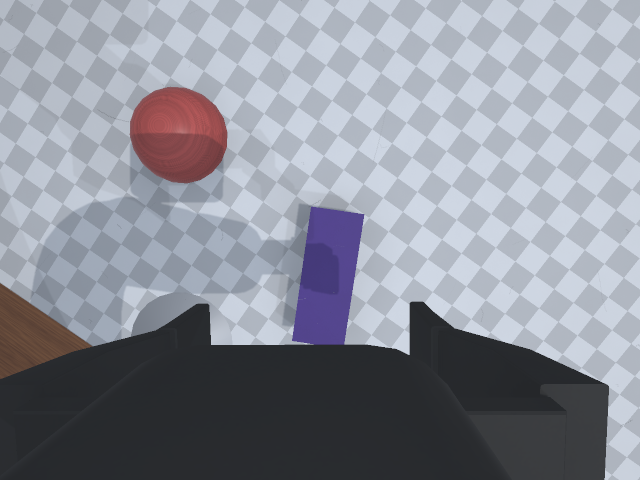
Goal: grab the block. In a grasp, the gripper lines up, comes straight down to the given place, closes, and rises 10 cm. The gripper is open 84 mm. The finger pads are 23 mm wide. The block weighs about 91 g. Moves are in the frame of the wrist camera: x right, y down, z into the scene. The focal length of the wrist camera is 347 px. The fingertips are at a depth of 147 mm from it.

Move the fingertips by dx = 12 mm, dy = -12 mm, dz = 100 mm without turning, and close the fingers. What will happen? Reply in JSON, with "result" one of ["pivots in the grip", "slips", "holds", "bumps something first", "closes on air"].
{"result": "holds"}

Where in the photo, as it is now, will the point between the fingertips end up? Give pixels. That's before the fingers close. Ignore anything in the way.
(329, 278)
